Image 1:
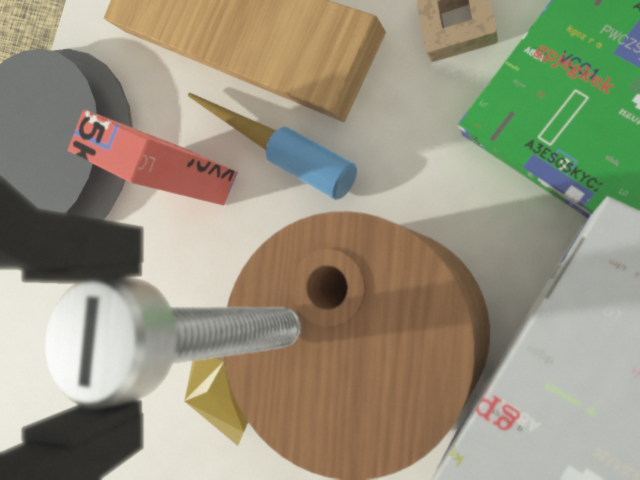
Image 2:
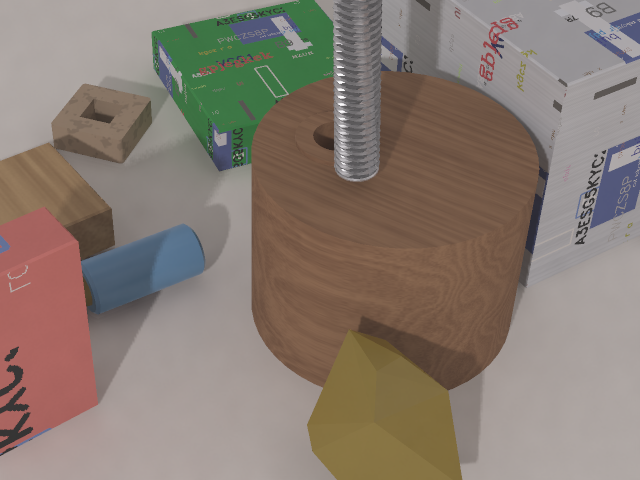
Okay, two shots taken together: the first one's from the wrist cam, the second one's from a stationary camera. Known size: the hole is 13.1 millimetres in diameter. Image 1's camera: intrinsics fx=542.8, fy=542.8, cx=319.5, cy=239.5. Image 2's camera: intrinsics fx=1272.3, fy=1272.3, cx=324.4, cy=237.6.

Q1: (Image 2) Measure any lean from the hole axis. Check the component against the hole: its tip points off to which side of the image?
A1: Right
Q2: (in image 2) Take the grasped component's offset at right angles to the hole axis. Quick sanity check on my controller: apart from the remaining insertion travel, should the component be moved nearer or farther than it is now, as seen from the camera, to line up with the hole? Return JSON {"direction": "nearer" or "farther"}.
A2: {"direction": "farther"}
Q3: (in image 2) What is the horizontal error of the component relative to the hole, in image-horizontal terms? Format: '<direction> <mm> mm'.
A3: right 5.8 mm
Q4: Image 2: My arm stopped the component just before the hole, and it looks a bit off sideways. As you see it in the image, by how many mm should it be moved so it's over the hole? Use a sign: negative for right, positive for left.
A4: +5.8 mm
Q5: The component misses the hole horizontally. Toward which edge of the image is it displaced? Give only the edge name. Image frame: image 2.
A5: right
